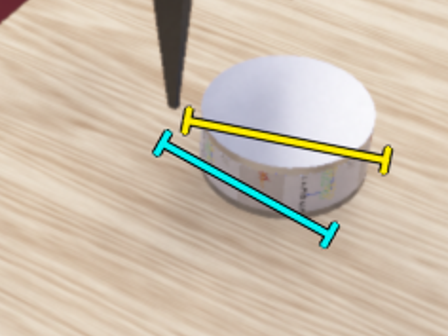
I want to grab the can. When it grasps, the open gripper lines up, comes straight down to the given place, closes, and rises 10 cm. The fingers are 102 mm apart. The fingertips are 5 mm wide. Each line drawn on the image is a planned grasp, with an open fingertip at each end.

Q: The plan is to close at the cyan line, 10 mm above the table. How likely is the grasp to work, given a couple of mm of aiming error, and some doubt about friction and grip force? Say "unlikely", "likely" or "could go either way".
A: unlikely
